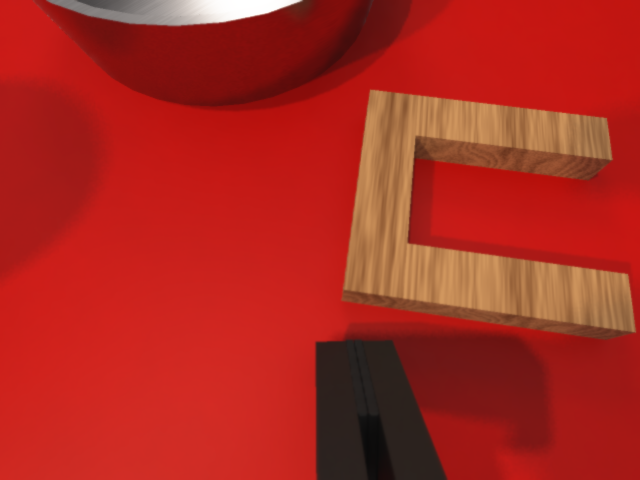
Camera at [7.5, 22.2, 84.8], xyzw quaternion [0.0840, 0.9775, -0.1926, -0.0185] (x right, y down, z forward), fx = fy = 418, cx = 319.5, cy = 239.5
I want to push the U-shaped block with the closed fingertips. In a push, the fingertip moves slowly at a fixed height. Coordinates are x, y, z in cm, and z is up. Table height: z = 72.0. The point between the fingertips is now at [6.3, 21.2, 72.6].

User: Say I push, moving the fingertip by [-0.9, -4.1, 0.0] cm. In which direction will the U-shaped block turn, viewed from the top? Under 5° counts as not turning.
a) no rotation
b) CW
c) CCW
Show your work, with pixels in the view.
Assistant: The push goes from [353, 367] to [356, 230].
In the view, it goes mostly up.
The center of mass is at [460, 203].
The push's line passes left of the center of mass.
Pushing up, left of the center of mass, turns it clockwise.
Answer: b
